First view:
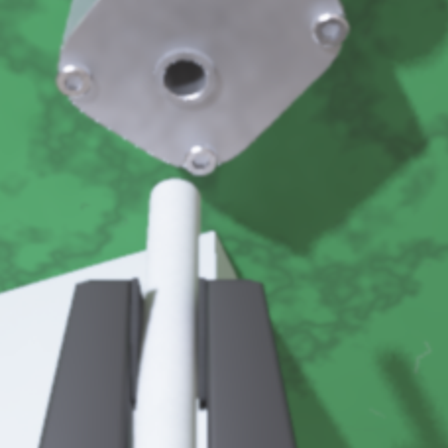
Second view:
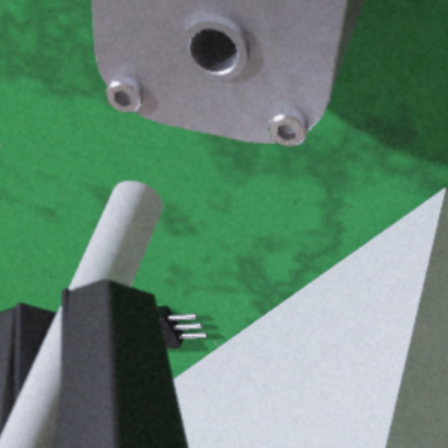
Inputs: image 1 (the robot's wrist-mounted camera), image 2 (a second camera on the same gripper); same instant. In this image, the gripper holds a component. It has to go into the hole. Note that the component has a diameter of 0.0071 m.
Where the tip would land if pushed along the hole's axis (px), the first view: [180, 79]
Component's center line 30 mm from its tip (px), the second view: [60, 378]
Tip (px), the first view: [175, 198]
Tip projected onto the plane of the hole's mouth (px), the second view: [208, 54]
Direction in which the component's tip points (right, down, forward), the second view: [0.33, -0.79, 0.52]
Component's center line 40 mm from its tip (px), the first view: [166, 426]
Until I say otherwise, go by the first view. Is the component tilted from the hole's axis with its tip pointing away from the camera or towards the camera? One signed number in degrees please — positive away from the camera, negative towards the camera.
-2
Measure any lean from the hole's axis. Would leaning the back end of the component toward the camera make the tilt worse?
No
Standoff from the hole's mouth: 33.3 mm
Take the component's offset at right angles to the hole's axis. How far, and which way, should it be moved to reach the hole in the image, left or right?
0.8 mm right
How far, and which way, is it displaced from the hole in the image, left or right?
0.8 mm left
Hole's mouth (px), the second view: [213, 51]
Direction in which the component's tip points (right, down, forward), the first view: [0.01, -0.76, 0.65]
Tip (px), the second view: [138, 200]
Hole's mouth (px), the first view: [185, 79]
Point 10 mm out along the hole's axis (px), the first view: [184, 110]
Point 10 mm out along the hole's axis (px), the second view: [193, 92]
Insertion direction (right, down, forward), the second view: [0.35, -0.76, 0.54]
